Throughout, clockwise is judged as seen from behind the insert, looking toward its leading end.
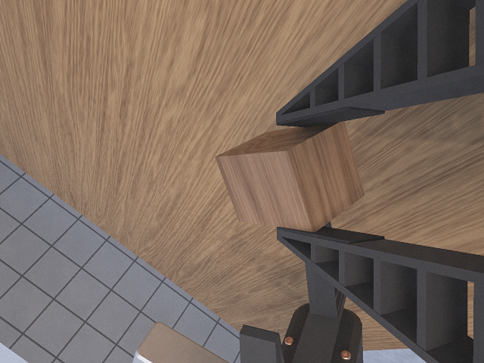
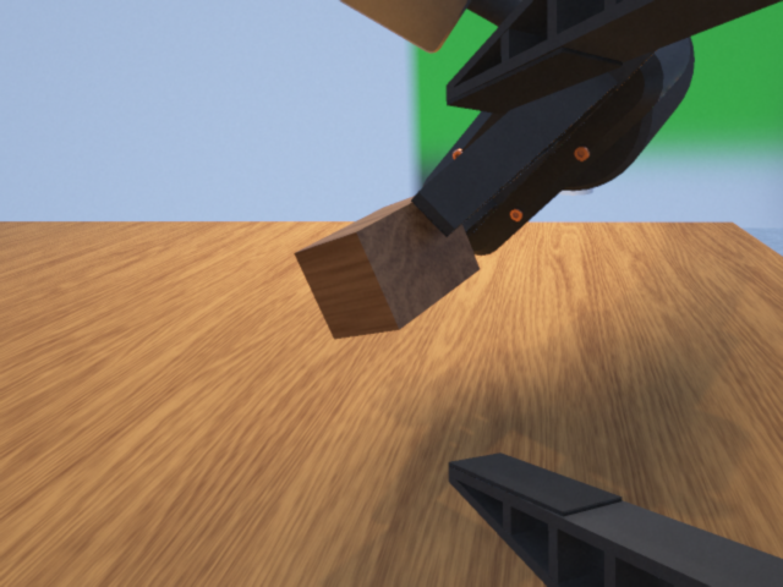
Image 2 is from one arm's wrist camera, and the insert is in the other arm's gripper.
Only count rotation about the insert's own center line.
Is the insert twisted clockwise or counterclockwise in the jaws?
counterclockwise
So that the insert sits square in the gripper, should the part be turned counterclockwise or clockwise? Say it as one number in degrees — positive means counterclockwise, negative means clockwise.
-24
